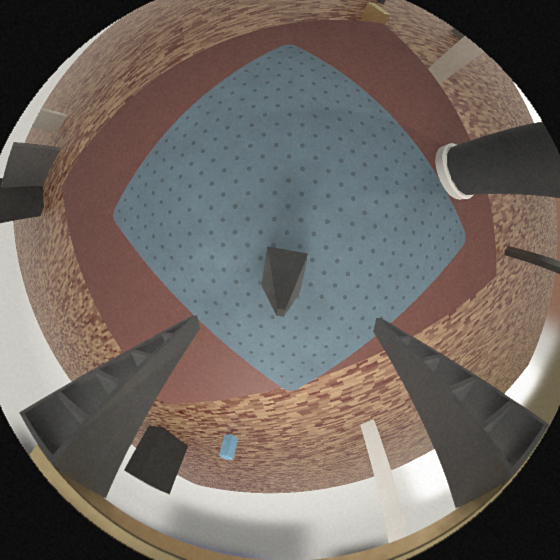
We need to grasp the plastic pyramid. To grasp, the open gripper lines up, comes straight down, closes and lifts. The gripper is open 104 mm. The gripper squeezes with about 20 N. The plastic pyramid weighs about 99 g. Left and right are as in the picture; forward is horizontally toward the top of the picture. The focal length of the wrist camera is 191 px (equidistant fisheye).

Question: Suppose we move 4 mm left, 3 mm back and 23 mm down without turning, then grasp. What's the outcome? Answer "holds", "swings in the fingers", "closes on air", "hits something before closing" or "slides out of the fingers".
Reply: holds
